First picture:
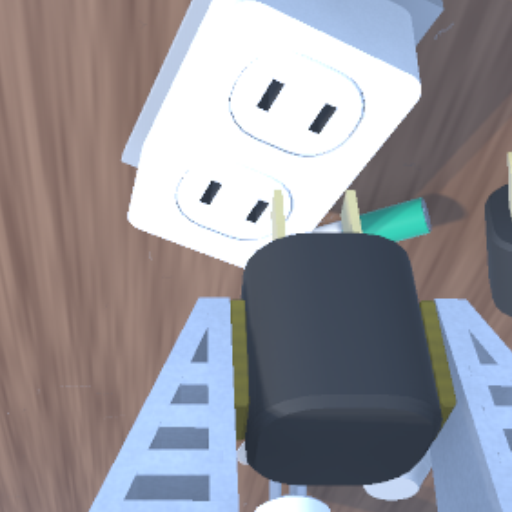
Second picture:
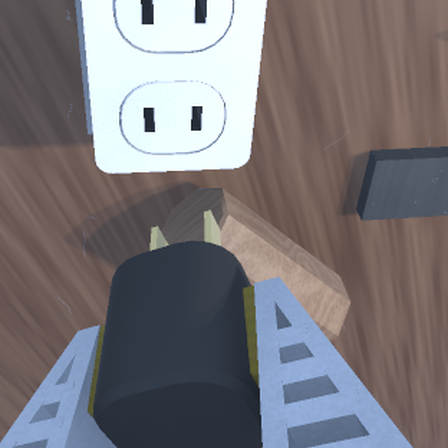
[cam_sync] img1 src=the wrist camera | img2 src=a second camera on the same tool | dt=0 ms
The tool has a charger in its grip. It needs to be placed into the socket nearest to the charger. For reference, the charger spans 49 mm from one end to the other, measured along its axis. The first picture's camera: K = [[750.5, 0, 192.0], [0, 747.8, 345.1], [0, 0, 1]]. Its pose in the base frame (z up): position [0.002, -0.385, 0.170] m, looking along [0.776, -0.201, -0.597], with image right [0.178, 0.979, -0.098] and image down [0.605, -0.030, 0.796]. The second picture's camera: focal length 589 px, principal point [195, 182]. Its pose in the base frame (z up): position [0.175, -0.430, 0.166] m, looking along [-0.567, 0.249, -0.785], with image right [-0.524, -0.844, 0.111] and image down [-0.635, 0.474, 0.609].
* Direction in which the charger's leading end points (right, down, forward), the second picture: [-0.01, -0.60, 0.80]
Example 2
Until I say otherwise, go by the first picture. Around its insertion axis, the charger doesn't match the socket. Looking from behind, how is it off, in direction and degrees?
Counter-clockwise by 23°
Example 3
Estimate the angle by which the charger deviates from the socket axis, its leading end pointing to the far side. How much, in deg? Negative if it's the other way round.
-4
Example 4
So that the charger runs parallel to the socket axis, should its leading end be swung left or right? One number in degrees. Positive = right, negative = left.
5
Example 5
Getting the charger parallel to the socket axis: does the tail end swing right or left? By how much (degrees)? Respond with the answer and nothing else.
5 degrees left
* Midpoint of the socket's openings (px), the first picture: [296, 107]
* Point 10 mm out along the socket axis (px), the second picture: [176, 140]
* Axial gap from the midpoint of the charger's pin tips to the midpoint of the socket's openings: 36 mm
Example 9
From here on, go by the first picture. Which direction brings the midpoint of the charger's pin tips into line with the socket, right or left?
Left
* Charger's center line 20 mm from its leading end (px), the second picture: [185, 294]
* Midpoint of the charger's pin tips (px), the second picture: [185, 227]
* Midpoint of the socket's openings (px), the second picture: [173, 119]
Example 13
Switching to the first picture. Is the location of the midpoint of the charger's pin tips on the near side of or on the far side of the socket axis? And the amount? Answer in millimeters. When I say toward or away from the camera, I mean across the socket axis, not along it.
6 mm to the near side
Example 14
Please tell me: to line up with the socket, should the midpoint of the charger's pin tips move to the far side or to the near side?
Far side
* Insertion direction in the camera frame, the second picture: [-0.11, -0.61, 0.79]
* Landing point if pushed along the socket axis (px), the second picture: [173, 140]
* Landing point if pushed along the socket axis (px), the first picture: [312, 82]
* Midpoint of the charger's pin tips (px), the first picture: [311, 200]
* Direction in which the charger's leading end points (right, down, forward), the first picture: [0.01, -0.83, 0.56]
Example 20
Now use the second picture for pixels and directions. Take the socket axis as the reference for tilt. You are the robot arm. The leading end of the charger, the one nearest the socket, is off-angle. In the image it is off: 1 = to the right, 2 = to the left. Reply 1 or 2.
1
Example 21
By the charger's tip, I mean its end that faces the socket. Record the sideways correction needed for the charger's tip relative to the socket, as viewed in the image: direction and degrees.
Left, 6°
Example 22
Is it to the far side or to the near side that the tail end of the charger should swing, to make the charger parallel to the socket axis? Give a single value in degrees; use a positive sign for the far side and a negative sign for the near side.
1
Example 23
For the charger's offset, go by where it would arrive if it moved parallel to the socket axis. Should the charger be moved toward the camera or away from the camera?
toward the camera
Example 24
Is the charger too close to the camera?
No.
